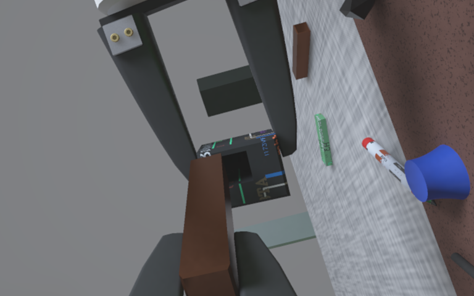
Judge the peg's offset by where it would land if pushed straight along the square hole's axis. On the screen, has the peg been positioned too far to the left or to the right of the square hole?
It has been positioned too far to the left.

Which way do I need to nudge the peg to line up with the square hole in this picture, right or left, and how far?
Right, 12.3 mm

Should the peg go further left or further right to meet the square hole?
right

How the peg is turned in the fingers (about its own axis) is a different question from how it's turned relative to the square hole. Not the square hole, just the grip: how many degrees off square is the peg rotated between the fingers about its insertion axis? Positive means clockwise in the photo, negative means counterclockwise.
-13°

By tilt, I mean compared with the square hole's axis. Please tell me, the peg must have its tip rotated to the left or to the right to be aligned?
To the right.

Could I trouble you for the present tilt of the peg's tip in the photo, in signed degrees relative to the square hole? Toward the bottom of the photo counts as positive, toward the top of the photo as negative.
-13°

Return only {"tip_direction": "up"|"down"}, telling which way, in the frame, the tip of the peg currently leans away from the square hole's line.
{"tip_direction": "up"}

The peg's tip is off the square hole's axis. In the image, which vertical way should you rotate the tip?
Down
